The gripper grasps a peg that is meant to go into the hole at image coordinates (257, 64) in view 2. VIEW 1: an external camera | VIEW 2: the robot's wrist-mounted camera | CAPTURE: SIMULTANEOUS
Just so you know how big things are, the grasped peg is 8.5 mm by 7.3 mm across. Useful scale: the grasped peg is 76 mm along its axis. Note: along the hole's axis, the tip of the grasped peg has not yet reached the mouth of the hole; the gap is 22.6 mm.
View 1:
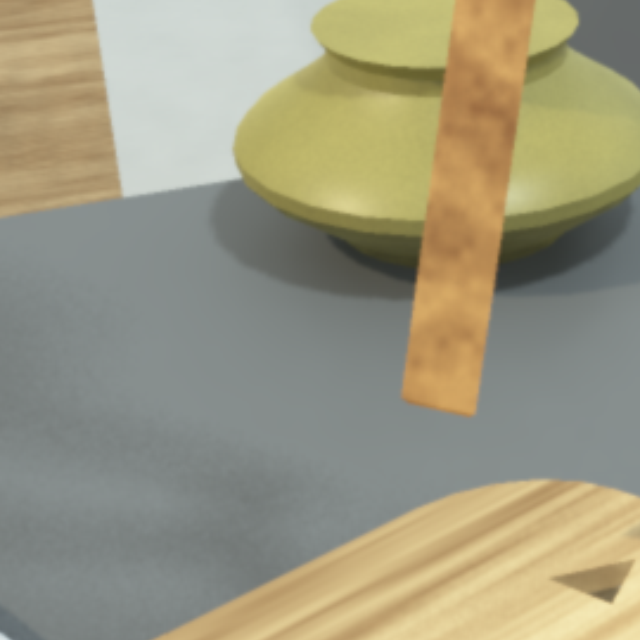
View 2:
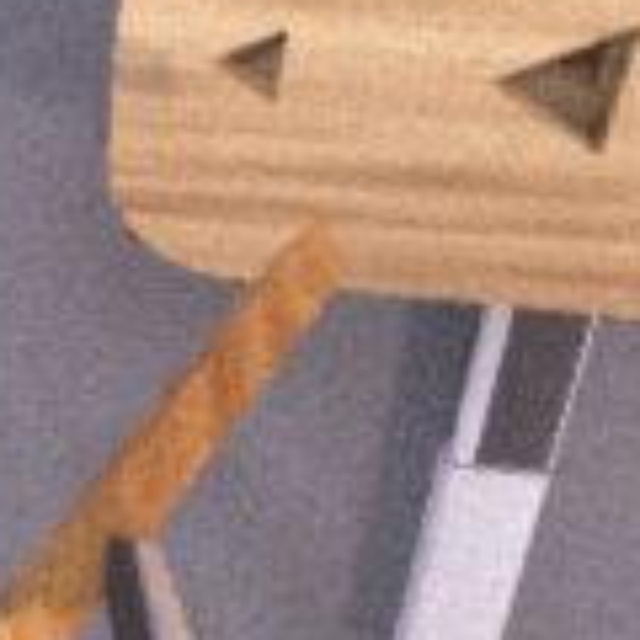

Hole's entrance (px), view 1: [598, 580]
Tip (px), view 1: [446, 407]
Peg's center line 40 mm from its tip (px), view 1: [501, 19]
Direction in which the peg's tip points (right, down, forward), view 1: [-0.16, 0.96, 0.25]
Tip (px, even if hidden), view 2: [319, 242]
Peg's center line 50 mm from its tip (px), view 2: [124, 490]
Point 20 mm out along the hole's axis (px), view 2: [245, 155]
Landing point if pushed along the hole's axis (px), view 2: [327, 136]
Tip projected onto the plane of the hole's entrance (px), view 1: [477, 594]
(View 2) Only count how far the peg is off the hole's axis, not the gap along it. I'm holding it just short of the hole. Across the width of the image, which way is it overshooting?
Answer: To the right.
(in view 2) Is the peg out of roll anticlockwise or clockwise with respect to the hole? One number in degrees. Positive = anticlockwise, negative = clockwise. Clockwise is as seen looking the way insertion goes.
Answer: 27
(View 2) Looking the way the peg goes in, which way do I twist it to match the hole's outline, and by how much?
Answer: Clockwise, 27°
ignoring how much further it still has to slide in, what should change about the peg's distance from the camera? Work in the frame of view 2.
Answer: make it closer
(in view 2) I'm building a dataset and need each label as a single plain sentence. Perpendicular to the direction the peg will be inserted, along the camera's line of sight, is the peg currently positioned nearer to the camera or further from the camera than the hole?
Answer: It is positioned further from the camera.
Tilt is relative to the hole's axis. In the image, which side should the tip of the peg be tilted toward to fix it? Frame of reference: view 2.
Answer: Left
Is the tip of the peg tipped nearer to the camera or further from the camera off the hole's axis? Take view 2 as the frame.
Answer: Further
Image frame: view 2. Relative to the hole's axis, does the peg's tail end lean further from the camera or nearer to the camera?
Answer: Nearer
